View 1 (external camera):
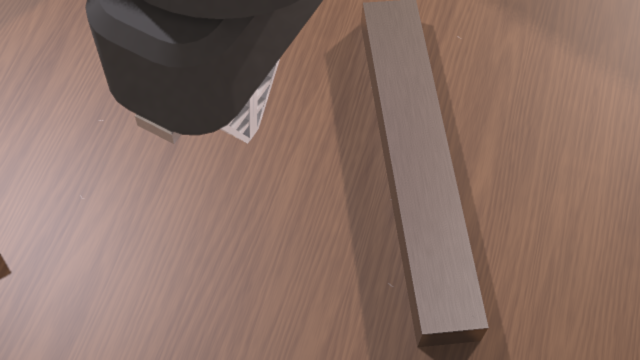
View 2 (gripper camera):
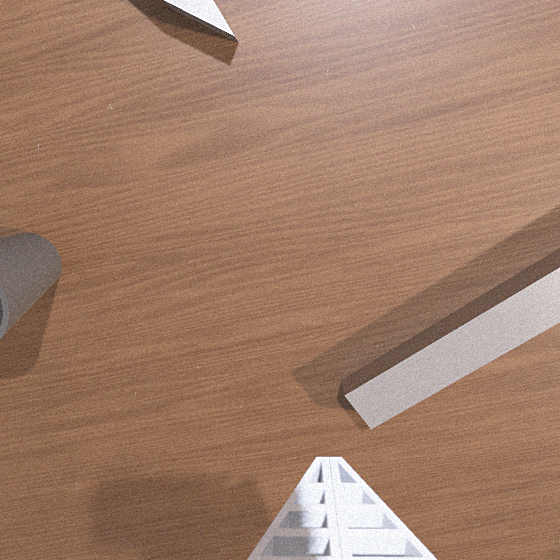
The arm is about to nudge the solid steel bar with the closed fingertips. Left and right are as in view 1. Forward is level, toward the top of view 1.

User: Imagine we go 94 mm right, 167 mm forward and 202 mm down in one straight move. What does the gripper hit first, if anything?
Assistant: The solid steel bar
